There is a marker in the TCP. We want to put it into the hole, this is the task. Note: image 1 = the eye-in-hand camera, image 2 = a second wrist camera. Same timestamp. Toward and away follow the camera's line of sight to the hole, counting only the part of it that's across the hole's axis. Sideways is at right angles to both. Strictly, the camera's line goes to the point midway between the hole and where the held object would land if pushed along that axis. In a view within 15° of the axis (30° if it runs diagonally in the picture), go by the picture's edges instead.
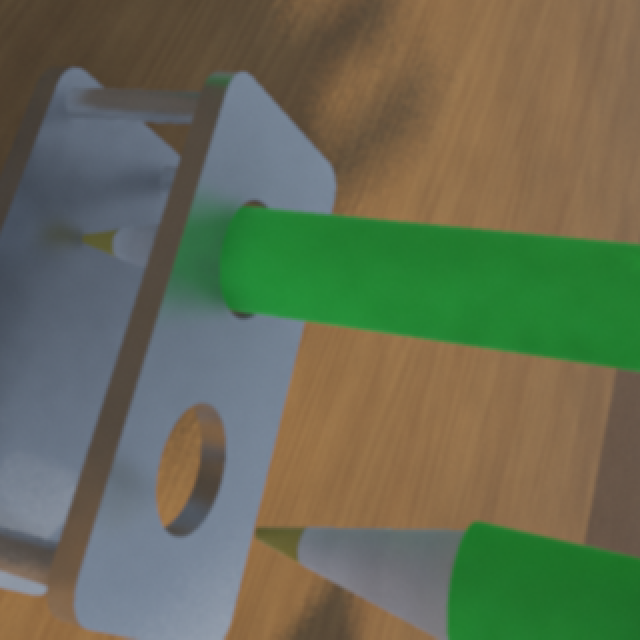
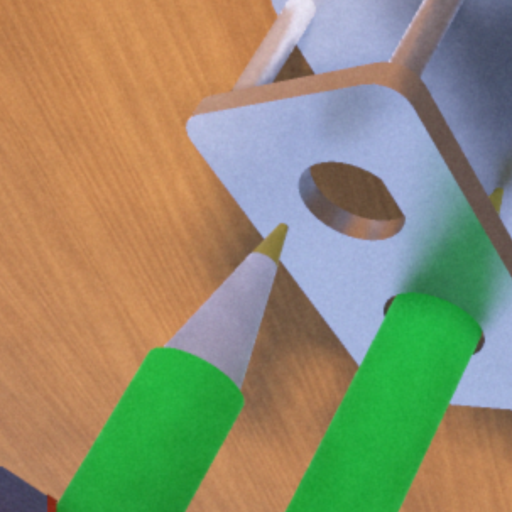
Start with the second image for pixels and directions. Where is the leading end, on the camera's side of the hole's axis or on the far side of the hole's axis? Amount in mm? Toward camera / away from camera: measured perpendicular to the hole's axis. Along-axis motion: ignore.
Camera's side, 0.3 mm
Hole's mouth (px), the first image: (192, 469)
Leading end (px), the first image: (257, 533)
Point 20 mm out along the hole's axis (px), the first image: (324, 500)
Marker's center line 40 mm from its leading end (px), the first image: (557, 612)
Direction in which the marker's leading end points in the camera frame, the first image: [-0.87, -0.01, 0.49]
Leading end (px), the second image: (283, 226)
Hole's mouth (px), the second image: (350, 202)
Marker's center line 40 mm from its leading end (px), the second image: (159, 441)
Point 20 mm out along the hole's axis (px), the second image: (295, 302)
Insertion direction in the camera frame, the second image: [0.50, -0.80, 0.34]
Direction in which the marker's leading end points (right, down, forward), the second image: [0.50, -0.80, 0.34]
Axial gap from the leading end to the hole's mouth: 9.6 mm
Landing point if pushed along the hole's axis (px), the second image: (310, 179)
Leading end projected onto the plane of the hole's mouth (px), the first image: (196, 517)
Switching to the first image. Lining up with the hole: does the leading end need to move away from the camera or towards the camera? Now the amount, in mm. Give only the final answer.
Towards, 4.1 mm
